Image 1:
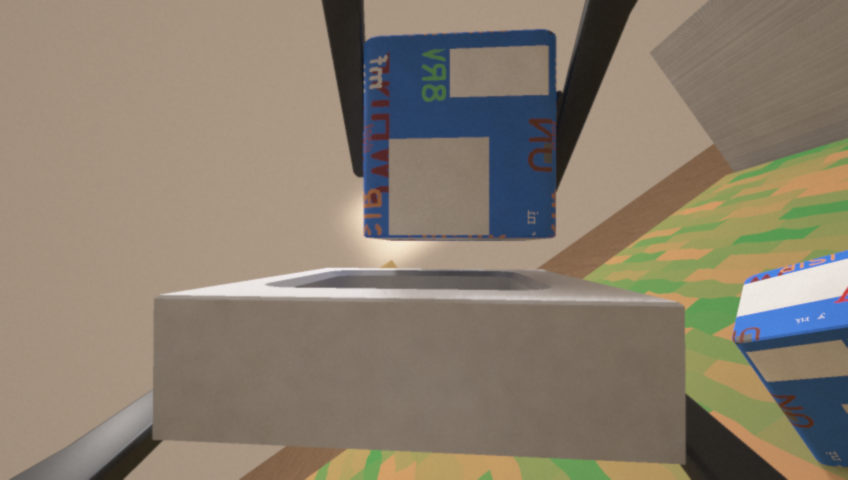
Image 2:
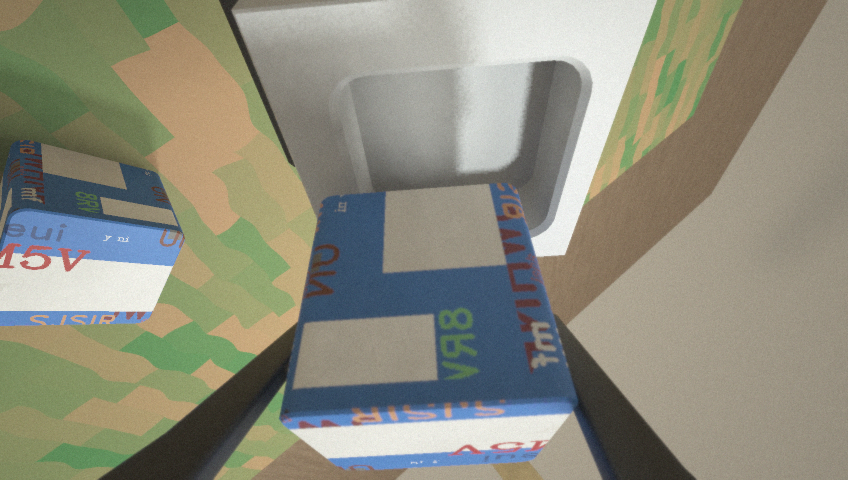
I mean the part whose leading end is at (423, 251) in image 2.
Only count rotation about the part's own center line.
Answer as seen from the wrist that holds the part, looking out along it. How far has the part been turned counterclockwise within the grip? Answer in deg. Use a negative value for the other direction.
0
